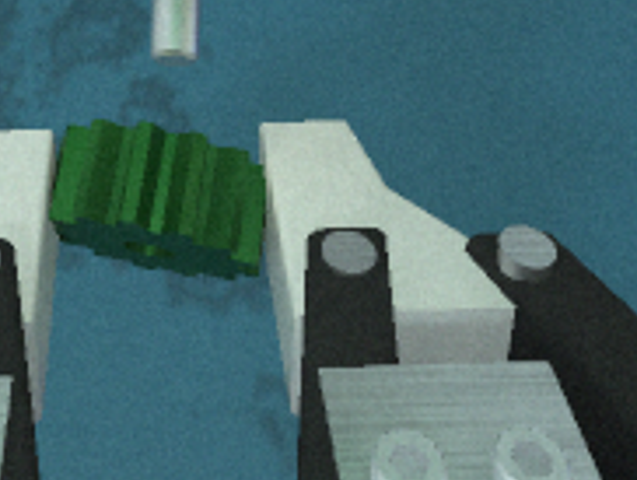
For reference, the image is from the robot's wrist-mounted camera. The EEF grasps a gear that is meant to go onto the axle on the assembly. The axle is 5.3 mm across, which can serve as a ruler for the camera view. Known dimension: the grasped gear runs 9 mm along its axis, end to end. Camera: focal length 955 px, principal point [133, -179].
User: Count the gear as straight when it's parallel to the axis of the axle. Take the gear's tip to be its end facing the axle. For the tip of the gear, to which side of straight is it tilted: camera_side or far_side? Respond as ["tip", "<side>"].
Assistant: ["tip", "far_side"]
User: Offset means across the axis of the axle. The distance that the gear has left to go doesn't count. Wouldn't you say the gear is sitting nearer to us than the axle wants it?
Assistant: No
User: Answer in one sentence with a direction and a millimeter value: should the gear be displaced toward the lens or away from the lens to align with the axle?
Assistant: It should be displaced 5.8 mm toward the lens.
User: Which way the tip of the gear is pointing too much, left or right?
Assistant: It points too much to the right.
